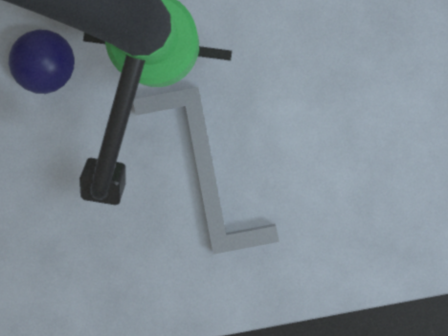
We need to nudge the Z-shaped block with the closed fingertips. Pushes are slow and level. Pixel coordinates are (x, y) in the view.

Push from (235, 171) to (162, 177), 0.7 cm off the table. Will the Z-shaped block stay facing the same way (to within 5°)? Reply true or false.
false
